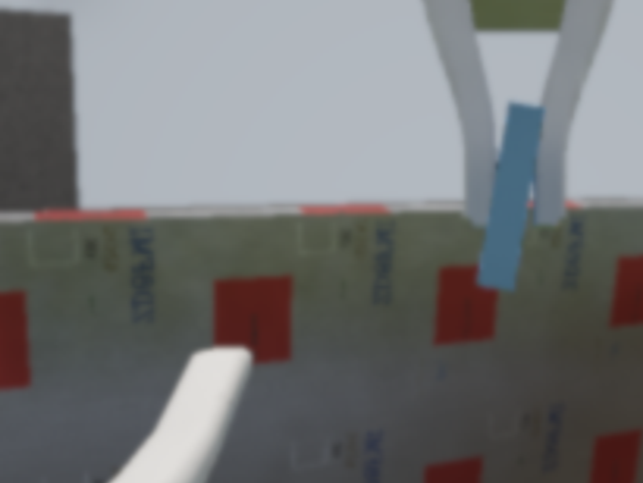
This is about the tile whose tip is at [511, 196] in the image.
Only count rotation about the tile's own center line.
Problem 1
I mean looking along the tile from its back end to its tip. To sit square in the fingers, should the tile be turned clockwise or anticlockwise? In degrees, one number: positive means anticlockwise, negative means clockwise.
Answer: -9

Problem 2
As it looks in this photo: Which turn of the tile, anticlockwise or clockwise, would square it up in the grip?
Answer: Anticlockwise
